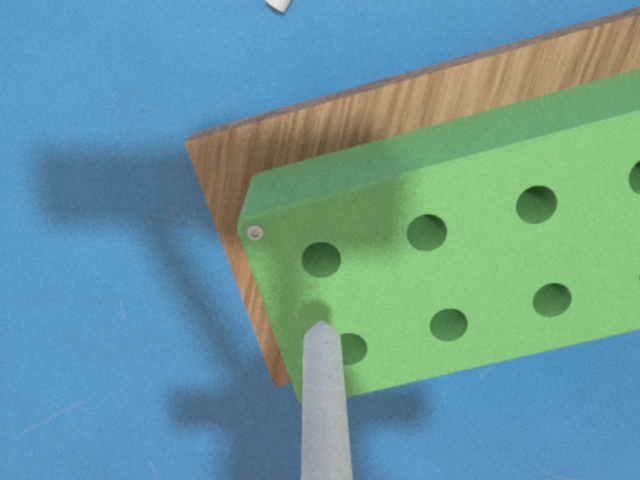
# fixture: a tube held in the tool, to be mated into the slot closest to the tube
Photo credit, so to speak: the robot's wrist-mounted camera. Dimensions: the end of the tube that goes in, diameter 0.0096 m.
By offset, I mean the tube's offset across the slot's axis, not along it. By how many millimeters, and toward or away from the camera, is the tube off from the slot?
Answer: 4.5 mm away from the camera.

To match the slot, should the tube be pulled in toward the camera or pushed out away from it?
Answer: Pulled in
